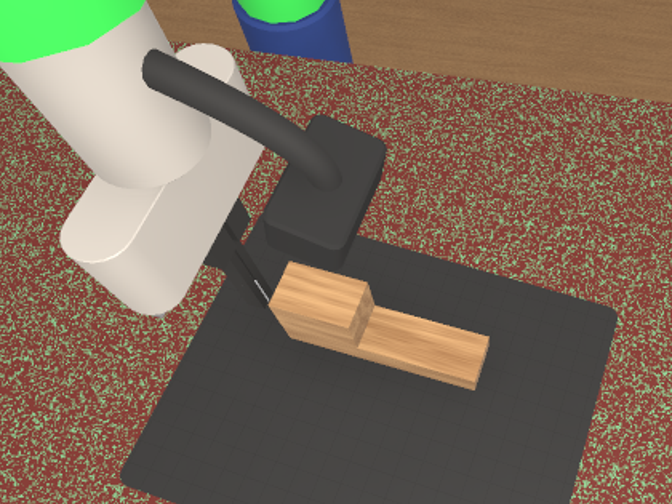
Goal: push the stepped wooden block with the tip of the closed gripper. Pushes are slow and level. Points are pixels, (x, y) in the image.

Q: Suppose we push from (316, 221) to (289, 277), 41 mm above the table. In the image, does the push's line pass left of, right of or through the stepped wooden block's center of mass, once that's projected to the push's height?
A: Left of it

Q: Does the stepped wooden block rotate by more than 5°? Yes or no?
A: Yes
